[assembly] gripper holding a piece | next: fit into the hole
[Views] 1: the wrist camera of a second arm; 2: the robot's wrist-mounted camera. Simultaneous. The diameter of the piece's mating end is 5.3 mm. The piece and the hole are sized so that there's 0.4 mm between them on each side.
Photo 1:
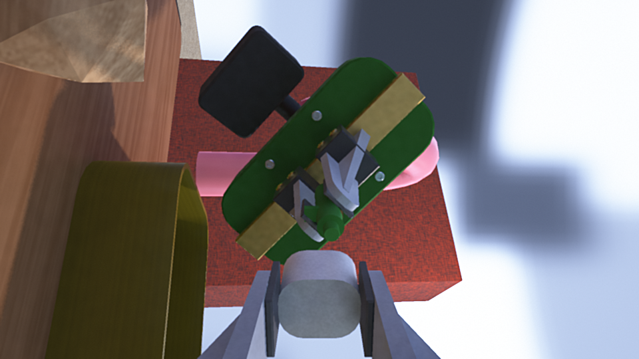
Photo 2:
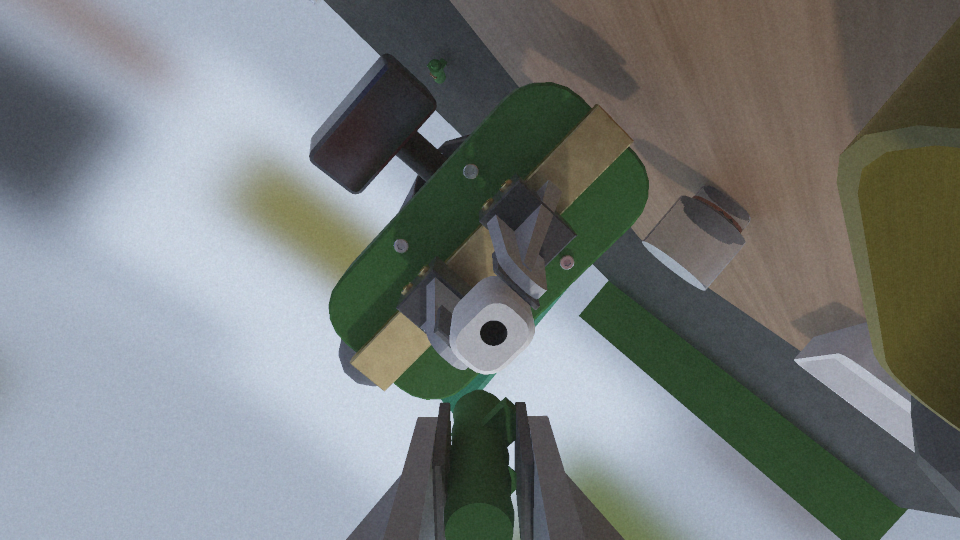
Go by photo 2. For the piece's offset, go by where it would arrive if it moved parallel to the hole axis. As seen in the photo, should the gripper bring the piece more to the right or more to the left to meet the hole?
It should bring it more to the right.

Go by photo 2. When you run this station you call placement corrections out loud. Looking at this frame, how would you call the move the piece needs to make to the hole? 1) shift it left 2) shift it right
2

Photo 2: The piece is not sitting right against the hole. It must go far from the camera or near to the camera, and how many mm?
Near to the camera, by 3.8 mm.

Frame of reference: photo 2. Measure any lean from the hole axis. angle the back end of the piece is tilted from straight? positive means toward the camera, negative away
+3.1°

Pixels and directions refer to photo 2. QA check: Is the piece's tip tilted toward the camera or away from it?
The tip is tilted 3.1° away from the camera.
